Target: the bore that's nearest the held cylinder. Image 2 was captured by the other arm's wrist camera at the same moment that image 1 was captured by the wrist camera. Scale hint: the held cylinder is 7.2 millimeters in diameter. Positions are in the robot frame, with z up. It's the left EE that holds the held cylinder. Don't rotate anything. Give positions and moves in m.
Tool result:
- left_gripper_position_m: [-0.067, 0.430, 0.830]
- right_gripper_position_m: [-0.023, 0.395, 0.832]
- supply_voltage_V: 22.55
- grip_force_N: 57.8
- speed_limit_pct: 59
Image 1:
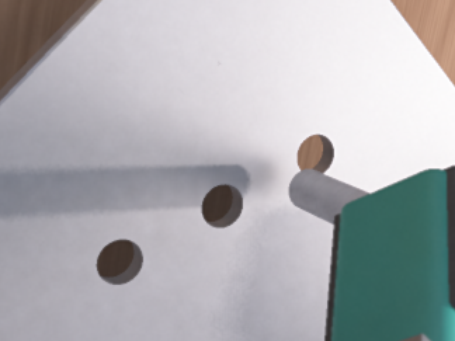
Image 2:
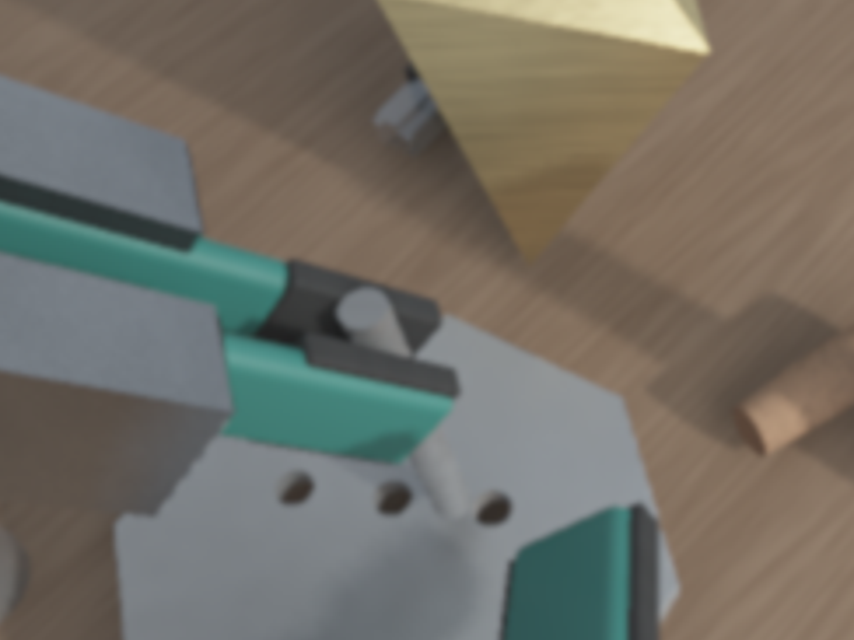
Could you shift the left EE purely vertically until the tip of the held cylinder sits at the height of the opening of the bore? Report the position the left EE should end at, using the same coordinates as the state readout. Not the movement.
[-0.067, 0.430, 0.824]
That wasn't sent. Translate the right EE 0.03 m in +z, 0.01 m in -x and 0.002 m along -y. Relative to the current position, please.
[-0.010, -0.002, 0.030]
